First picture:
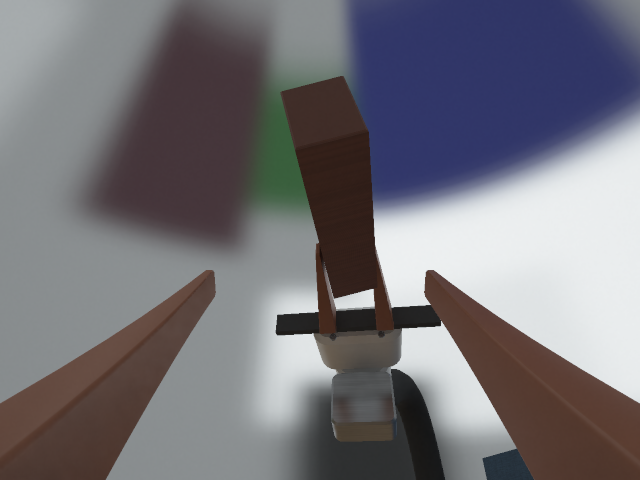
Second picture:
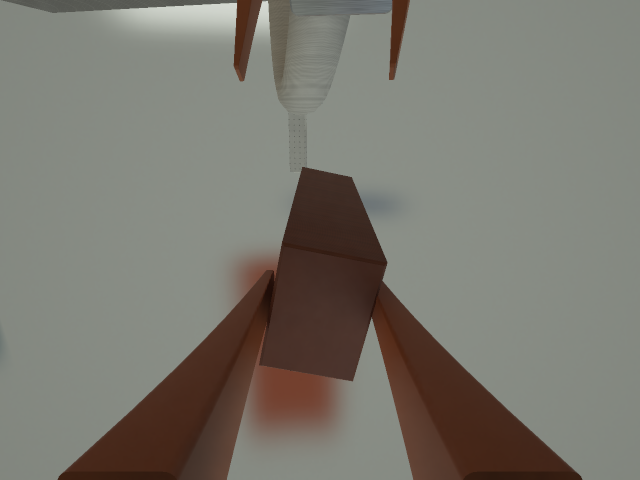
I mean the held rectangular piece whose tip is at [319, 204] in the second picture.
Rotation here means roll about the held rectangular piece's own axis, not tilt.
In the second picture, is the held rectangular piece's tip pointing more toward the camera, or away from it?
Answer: Away
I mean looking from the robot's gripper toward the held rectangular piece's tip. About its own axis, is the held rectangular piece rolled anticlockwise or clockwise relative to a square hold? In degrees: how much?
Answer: Clockwise, 12°
